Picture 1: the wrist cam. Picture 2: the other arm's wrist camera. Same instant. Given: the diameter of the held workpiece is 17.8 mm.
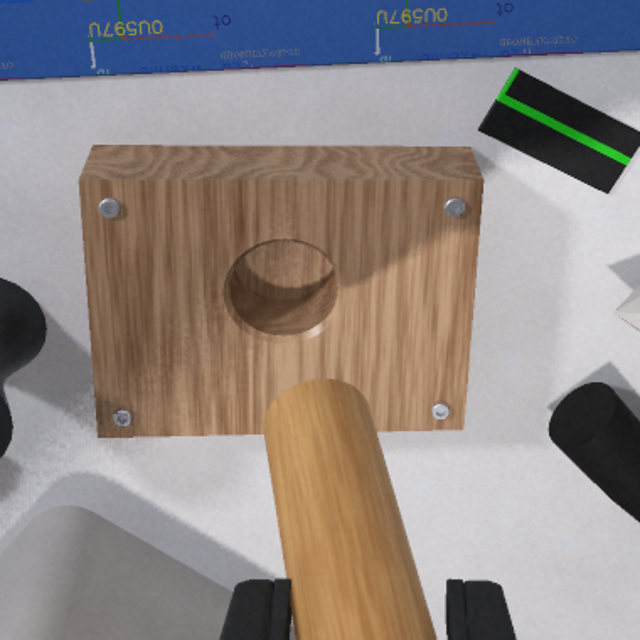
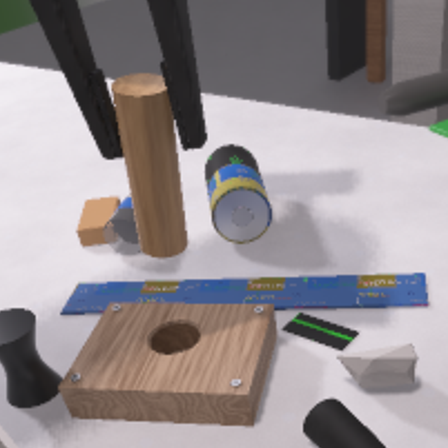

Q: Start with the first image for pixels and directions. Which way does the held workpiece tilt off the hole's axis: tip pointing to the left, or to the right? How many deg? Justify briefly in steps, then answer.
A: Tip at [317, 422]
30 mm back along its center line: [348, 561]
If it were straight, that would be at [323, 554]
The difference has a component of 24.6 px to the right
At about 7.18 px/mm, that's 24.6 / 7.18 = 3.4 mm
Its back end leans asin(3.4 / 30) = 7° that way, so its tip points to the left
Final answer: Left, 7 degrees
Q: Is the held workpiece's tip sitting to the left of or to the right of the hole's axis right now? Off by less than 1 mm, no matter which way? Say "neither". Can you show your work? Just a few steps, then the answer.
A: Tip at [317, 422], hole at [284, 292]
Gap along the axis ≈ 43.3 mm
Pushed straight in, it lands at [311, 290]
Its miss has a component of 27.2 px to the right
Scale that way ≈ 5.04 px/mm
Offset = 27.2 / 5.04 = 5.4 mm
Final answer: Right
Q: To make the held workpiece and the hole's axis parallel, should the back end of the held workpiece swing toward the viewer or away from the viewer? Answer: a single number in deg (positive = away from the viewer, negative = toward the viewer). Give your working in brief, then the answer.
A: If it were straight, the held workpiece would be seen about 36° from end-on
It's seen about 40° from end-on
Its back end leans 40 - 36 = 4° away from the viewer, so its tip points toward the viewer
Final answer: -4
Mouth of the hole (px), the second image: [174, 336]
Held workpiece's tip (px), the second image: [164, 244]
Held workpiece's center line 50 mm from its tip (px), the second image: [144, 107]
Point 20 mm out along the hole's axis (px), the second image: [164, 297]
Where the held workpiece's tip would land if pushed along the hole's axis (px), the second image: [187, 336]
